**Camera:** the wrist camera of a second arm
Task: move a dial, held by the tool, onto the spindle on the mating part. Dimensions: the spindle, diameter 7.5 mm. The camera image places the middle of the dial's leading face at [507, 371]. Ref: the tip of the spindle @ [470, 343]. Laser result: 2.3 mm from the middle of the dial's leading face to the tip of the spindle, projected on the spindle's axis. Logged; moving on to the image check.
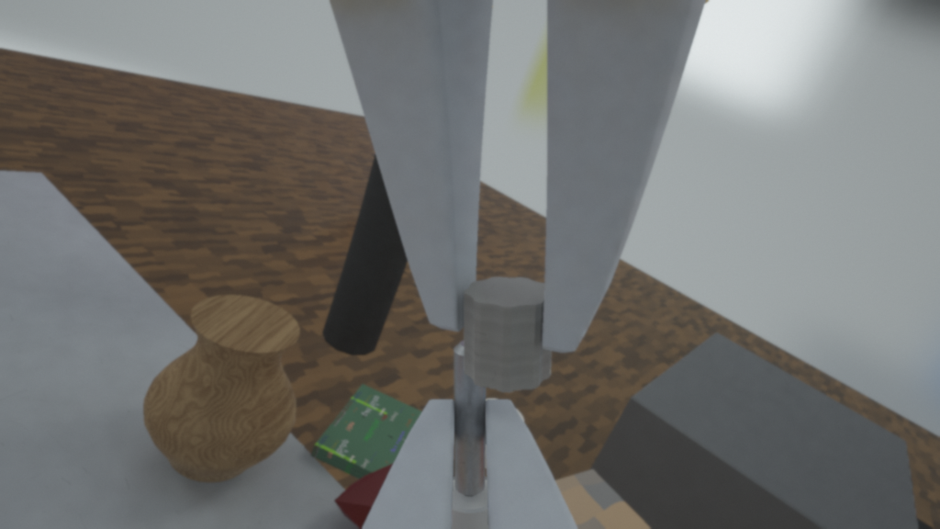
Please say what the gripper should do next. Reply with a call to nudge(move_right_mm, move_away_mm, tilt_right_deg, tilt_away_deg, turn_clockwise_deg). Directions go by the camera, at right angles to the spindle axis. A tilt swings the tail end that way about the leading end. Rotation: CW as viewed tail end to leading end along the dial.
nudge(-8.0, 17.8, 0, 0, 0)

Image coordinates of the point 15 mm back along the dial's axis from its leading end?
[508, 300]

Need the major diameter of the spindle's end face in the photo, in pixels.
19 px

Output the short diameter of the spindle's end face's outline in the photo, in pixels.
8 px

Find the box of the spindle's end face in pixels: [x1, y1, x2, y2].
[460, 339, 479, 347]

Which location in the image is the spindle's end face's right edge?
[479, 343]

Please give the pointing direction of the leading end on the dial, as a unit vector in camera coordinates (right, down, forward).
[0.00, 0.96, 0.30]

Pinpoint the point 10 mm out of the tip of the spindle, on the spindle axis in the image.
[470, 302]

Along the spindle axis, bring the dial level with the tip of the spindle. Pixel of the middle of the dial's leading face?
[506, 382]

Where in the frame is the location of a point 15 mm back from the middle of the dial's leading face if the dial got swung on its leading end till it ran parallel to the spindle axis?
[508, 300]

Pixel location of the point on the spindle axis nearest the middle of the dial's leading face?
[470, 333]
